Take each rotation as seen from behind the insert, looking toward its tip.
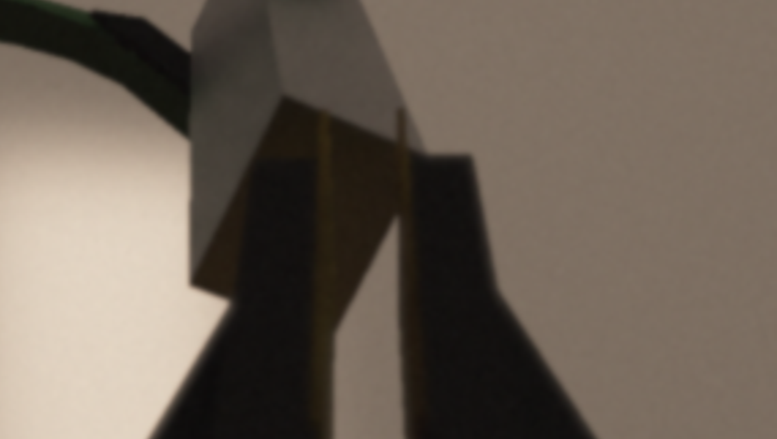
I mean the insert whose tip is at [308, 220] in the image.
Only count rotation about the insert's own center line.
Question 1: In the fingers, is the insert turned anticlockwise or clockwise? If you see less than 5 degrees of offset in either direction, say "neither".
neither
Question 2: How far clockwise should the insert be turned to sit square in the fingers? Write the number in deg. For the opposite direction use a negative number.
-1
